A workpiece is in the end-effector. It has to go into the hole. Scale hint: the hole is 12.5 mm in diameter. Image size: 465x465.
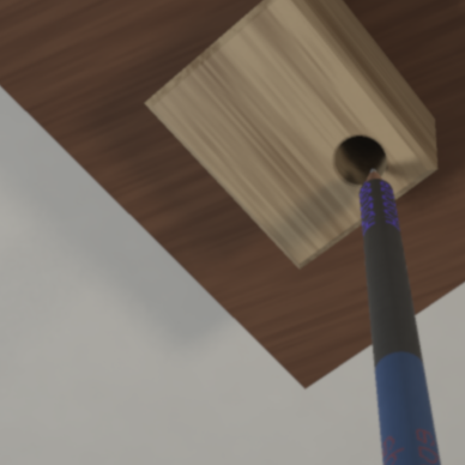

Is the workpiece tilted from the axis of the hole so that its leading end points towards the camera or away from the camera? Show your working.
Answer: Leading end at [373, 170]
50 mm back along its center line: [387, 282]
If it were straight, that would be at [358, 260]
The difference has a component of 17.2 px away from the camera
At about 4.87 px/mm, that's 17.2 / 4.87 = 3.5 mm
Its rear end leans asin(3.5 / 50) = 4° that way, so its leading end points towards the camera
=> towards

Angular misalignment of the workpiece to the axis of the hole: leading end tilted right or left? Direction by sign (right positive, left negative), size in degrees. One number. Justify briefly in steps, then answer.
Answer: Leading end at [373, 170]
50 mm back along its center line: [387, 282]
If it were straight, that would be at [358, 260]
The difference has a component of 33.5 px right
At about 5.46 px/mm, that's 33.5 / 5.46 = 6.1 mm
Its rear end leans asin(6.1 / 50) = 7° that way, so its leading end points left
=> -7

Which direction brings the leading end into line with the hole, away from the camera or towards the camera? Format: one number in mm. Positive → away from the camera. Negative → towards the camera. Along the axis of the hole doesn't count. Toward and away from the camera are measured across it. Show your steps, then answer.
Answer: Leading end at [373, 170], hole at [360, 161]
Gap along the axis ≈ 1.1 mm
Pushed straight in, it lands at [373, 168]
Its miss has a component of 4.6 px away from the camera
Scale that way ≈ 3.97 px/mm
Offset = 4.6 / 3.97 = 1.2 mm
=> -1.2
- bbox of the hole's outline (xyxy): [334, 136, 386, 186]
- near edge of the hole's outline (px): [365, 136]
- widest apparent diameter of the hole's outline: 52 px
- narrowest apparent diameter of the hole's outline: 49 px
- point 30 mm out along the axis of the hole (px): [350, 208]
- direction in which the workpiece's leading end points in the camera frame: [-0.11, -0.52, 0.85]
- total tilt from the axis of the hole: 8 degrees
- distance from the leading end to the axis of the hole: 3.5 mm
